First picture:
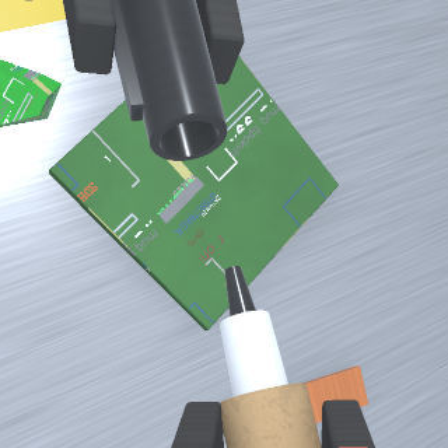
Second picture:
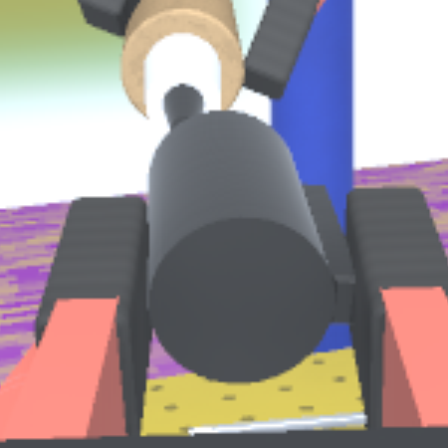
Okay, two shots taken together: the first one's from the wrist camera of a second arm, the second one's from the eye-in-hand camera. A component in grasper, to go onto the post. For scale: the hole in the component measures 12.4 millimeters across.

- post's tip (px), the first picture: (232, 269)
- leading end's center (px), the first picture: (189, 139)
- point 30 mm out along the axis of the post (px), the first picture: (201, 134)
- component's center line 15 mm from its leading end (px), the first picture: (172, 70)
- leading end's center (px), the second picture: (221, 179)
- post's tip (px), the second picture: (184, 129)
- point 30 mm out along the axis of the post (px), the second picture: (186, 218)
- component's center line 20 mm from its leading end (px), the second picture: (234, 254)
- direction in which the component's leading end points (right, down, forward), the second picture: [-0.07, -0.43, 0.90]
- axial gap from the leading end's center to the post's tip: 27 mm
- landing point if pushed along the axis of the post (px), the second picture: (214, 105)
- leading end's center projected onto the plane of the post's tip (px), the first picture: (218, 265)
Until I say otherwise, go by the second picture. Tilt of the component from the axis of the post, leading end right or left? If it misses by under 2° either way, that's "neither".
neither
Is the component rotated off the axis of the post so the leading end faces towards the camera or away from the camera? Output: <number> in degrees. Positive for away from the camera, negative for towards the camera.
1
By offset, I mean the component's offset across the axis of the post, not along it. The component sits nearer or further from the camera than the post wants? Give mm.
Nearer, 3 mm.
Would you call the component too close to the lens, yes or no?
Yes
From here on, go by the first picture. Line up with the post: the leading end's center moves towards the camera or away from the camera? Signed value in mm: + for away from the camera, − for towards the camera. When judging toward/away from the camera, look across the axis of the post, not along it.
4
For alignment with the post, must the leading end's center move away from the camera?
yes
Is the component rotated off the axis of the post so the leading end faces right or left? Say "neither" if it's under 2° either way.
neither
